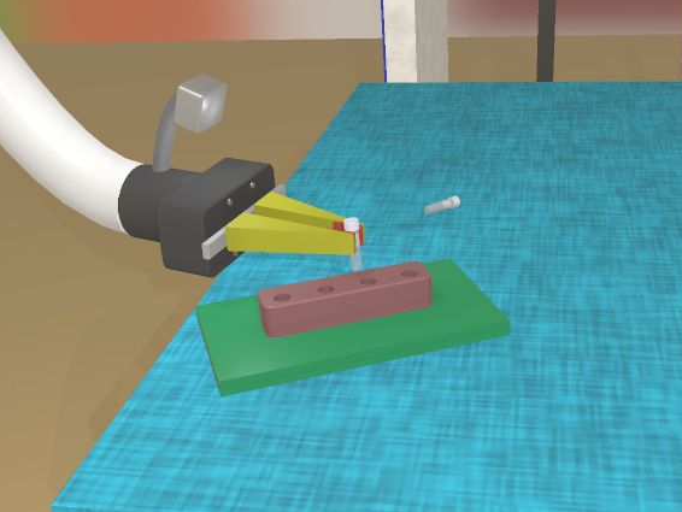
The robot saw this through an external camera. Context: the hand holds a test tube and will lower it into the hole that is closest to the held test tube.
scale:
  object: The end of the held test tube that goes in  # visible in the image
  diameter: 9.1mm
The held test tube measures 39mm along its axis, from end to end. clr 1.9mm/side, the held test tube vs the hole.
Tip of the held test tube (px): (356, 268)
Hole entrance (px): (368, 281)
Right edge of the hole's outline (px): (376, 280)
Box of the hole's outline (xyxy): [359, 277, 376, 284]
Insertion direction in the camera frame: [0.05, 0.89, 0.44]
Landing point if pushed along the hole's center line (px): (357, 278)
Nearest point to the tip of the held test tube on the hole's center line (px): (367, 270)

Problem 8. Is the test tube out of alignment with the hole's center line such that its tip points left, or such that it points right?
Right

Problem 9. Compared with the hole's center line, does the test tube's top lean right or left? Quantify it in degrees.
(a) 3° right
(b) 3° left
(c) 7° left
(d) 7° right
b

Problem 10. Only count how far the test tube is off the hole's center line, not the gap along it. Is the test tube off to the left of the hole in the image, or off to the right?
It's off to the left.

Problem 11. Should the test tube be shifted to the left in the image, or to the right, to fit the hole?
It should be shifted to the right.

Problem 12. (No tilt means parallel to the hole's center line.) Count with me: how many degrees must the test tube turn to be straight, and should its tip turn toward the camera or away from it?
6 degrees, away from the camera.

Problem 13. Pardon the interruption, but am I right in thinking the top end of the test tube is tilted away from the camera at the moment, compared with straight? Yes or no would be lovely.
Yes

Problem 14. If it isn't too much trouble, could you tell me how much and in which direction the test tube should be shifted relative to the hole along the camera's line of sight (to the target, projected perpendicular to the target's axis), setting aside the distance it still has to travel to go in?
6 mm toward the camera

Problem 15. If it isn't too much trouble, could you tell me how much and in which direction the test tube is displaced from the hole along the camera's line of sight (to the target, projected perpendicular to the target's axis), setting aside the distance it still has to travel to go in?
6 mm away from the camera
